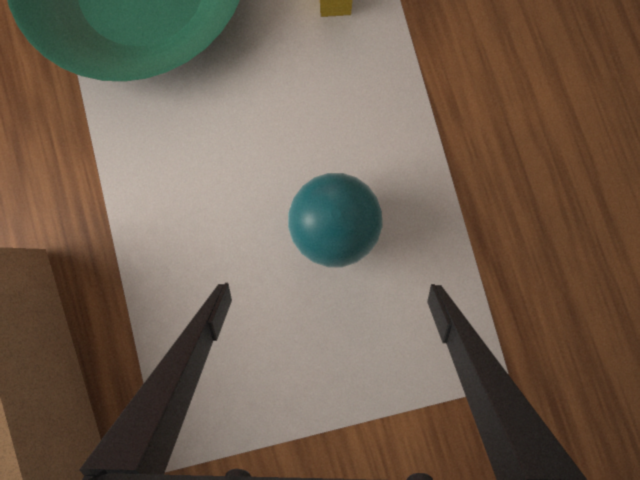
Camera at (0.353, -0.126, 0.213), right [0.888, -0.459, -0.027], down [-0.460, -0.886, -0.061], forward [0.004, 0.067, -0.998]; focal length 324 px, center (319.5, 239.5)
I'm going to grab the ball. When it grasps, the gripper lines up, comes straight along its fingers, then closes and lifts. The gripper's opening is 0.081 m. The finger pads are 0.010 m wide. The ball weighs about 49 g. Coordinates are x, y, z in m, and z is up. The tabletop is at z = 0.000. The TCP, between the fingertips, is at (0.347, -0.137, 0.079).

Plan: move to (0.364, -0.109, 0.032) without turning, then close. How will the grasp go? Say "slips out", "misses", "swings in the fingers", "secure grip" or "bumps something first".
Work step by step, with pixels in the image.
Open fingertips: (260, 224) and (405, 224)
Their height above the table: 0.032 m
Way in: clear.
The fingers overlap it by 0.021 m from their tips.
Width at the pads: 0.051 m
Once gripped, the pads press on it about 15° from head-on.
Weight: about 49 g
Center of mass: (334, 220)
The pads can hold that.
Answer: secure grip
